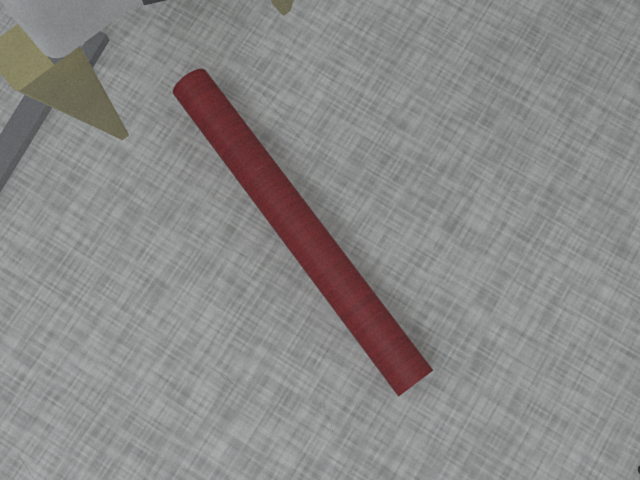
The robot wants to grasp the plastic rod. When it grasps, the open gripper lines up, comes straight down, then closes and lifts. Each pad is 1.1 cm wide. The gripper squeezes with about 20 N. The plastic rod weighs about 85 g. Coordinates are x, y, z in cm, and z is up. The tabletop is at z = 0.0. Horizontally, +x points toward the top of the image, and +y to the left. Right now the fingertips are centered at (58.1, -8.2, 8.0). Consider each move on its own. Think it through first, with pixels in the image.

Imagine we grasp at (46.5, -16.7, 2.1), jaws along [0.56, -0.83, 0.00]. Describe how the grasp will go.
Open fingertips: (291, 367) and (443, 265)
Their height above the table: 2.1 cm
Way in: clear.
The fingers overlap it by 0.3 cm from their tips.
They meet a corner or a slope.
That's too steep for friction to hold.
Answer: It slips out of the fingers as they lift.

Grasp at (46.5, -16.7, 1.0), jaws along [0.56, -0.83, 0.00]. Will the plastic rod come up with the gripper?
Open fingertips: (291, 368) and (440, 268)
Their height above the table: 1.0 cm
Way in: clear.
The fingers overlap it by 1.4 cm from their tips.
Width at the pads: 2.3 cm
Once gripped, the pads press on it head-on.
Weight: about 85 g
Center of mass: (298, 226), 6.3 cm horizontally from the middle of where it's gripped
The pads can hold that.
Answer: Yes.

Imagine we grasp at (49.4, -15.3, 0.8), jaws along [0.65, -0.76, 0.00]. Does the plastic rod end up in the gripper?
Open fingertips: (272, 325) and (406, 212)
Their height above the table: 0.8 cm
Way in: clear.
The fingers overlap it by 1.6 cm from their tips.
Width at the pads: 2.3 cm
Once gripped, the pads press on it head-on.
Weight: about 85 g
Center of mass: (298, 226), 3.3 cm horizontally from the middle of where it's gripped
The pads can hold that.
Answer: Yes

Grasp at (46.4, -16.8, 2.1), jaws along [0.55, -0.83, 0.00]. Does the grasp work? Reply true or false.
Open fingertips: (291, 368) and (444, 266)
Their height above the table: 2.1 cm
Way in: clear.
The fingers overlap it by 0.3 cm from their tips.
They meet a corner or a slope.
That's too steep for friction to hold.
Answer: false

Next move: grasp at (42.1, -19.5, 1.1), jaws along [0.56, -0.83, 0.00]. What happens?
Open fingertips: (343, 452) and (494, 347)
Their height above the table: 1.1 cm
Way in: clear.
Between the pads: nothing. They close 0.2 cm to the side of it.
Answer: The fingers miss it, and close on air.
